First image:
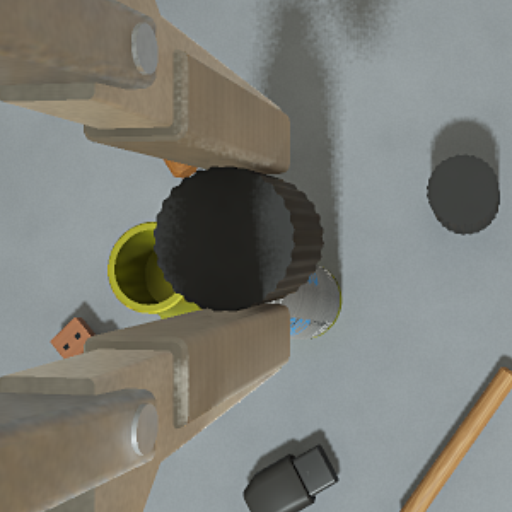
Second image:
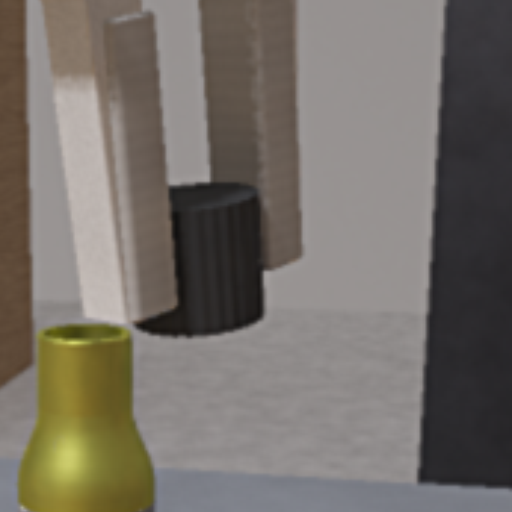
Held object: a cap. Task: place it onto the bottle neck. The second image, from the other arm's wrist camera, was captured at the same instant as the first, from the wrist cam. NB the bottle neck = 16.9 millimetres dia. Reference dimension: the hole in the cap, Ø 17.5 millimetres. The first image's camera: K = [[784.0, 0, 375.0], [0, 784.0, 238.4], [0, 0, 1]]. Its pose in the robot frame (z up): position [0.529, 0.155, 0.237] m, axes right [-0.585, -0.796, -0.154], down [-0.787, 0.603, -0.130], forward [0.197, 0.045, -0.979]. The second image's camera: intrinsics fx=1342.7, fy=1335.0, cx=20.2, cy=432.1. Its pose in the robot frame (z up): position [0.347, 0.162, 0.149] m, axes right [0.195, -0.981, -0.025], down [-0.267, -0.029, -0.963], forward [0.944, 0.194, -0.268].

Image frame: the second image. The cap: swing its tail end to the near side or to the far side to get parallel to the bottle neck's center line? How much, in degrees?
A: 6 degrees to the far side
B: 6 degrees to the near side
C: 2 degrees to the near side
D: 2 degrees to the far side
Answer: A
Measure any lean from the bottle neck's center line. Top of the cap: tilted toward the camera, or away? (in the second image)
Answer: Toward
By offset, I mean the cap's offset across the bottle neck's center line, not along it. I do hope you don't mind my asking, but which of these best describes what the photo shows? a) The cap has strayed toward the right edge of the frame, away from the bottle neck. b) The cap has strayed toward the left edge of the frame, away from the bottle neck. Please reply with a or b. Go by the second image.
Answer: a
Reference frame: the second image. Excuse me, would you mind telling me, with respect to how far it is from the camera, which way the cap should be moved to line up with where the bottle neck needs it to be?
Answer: Farther from the camera
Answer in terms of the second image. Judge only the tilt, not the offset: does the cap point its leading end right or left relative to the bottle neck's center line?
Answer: Right
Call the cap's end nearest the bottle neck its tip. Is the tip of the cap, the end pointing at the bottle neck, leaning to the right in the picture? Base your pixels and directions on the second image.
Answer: Yes
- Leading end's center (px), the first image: (262, 238)
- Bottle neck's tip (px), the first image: (150, 267)
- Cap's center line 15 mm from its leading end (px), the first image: (234, 238)
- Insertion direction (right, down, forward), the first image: [0.15, 0.13, 0.98]
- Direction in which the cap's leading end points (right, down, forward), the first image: [0.15, 0.00, 0.99]
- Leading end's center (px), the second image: (198, 317)
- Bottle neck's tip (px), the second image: (84, 332)
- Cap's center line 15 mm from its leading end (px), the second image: (192, 228)
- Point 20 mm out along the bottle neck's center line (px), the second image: (82, 218)
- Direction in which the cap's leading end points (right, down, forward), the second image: [0.12, 0.93, 0.35]
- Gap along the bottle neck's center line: 4.8 mm
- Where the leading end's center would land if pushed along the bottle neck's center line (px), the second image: (198, 345)
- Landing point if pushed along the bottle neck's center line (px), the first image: (270, 242)
